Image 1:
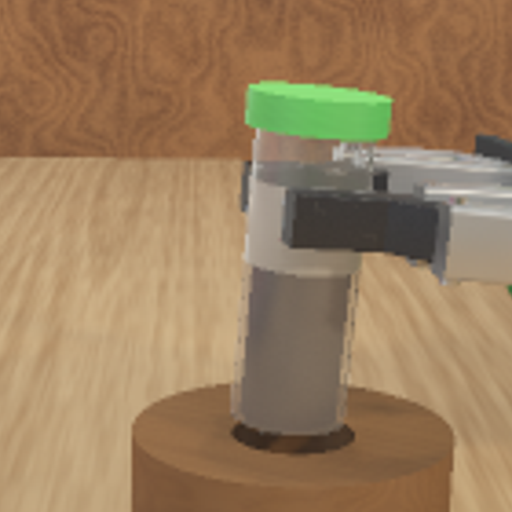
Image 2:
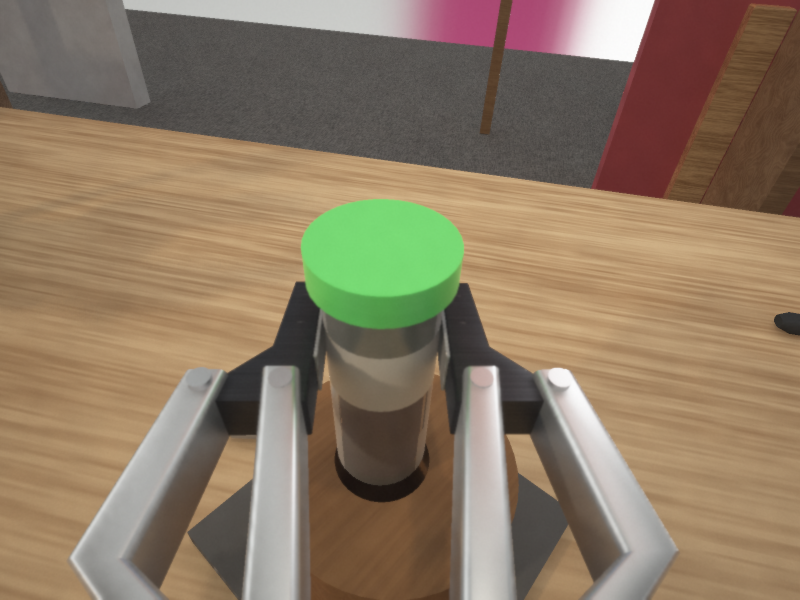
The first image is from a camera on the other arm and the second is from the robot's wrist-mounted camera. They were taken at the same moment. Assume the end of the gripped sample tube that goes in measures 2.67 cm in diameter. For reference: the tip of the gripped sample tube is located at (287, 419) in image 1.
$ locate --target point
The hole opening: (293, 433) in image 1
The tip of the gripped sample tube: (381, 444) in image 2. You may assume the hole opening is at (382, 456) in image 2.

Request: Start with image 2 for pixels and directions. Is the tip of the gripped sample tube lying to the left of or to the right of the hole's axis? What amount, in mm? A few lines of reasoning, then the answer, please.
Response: Tip at (381, 444), hole at (382, 456)
Gap along the axis ≈ 3.7 mm
Pushed straight in, it lands at (380, 451)
Its miss has a component of 1.7 px to the left
Scale that way ≈ 3.21 px/mm
Offset = 1.7 / 3.21 = 0.5 mm
=> 0.5 mm left

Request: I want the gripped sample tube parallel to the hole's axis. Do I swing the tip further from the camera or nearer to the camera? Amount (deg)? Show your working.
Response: If it were straight, the gripped sample tube would be seen about 33° from end-on
It's seen about 30° from end-on
Its top leans 33 - 30 = 3° nearer to the camera, so its tip points further from the camera
=> 3 degrees nearer

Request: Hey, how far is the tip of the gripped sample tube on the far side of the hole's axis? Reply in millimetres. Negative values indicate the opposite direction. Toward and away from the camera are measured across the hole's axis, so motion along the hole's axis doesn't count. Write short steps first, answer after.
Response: Image 2: tip at (381, 444), hole at (382, 456)
Image 1: tip at (287, 419), hole at (293, 433)
Let g be the gap along the axis, d the offset away from image 2's camera, and s the offset to the right in image 2
s ≈ -0.5 mm
In image 2 it looks 3.4 mm out along the axis: 0.53 g + 0.85 d = 3.4
In image 1 it looks 3.1 mm out along the axis: 0.94 g - 0.09 d + 0.32 s = 3.1
Solving: g = 3.6 mm, d = 1.7 mm
=> 1.7

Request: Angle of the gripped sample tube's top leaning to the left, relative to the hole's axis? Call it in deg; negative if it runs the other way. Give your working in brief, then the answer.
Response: Tip at (381, 444)
50 mm back along its center line: (382, 334)
If it were straight, that would be at (386, 326)
The difference has a component of 3.9 px to the left
At about 4.19 px/mm, that's 3.9 / 4.19 = 0.9 mm
Its top leans asin(0.9 / 50) = 1° that way, so its tip points to the right
=> 1

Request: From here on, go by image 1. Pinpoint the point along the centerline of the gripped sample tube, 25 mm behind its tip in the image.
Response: (297, 317)

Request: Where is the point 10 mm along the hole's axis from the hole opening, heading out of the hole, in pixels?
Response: (294, 392)

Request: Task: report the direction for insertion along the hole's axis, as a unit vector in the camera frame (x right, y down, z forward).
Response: [-0.06, 0.93, 0.36]

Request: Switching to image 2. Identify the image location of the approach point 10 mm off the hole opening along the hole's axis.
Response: (383, 437)

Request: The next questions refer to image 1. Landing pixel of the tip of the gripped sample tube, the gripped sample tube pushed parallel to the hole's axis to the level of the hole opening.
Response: (286, 434)
